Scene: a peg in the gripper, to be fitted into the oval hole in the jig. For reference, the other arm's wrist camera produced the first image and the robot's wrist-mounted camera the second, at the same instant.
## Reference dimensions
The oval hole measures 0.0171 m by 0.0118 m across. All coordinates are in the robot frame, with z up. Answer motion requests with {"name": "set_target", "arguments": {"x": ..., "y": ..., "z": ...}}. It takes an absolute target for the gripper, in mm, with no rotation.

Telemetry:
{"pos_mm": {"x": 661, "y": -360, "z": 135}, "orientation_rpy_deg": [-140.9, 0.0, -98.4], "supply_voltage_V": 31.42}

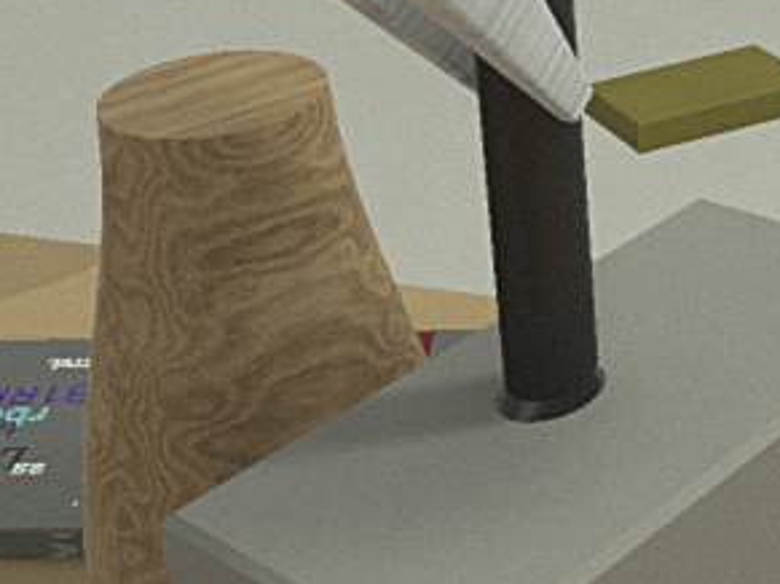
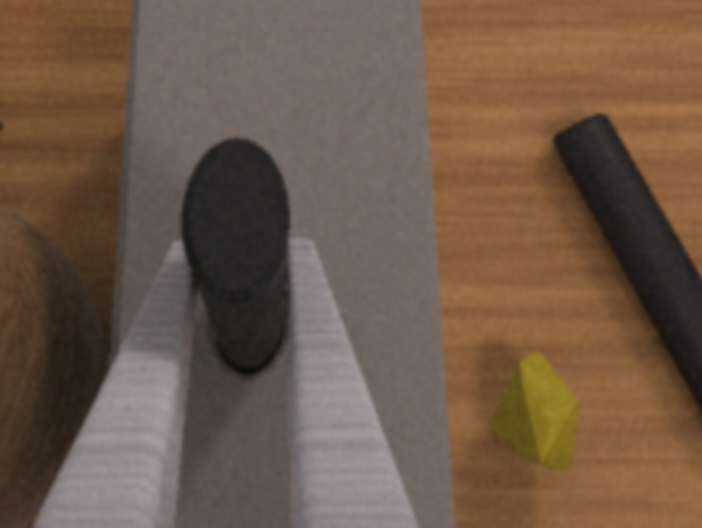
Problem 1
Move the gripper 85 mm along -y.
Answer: {"name": "set_target", "arguments": {"x": 661, "y": -445, "z": 135}}
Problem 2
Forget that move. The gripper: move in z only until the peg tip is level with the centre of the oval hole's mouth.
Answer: {"name": "set_target", "arguments": {"x": 661, "y": -360, "z": 133}}
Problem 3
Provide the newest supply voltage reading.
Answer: 31.42 V
